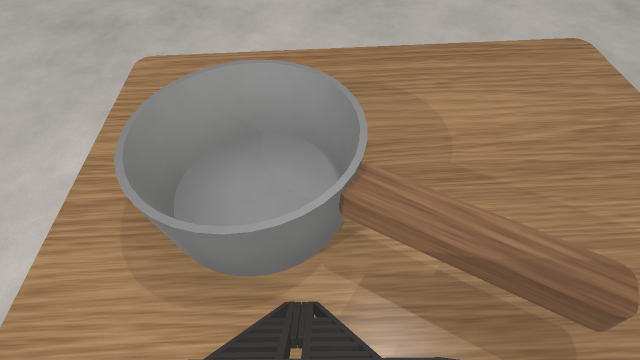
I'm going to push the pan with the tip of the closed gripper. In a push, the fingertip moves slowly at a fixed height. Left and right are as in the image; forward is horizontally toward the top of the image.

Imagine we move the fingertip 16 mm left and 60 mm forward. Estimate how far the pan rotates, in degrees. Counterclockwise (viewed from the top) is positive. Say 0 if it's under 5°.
0
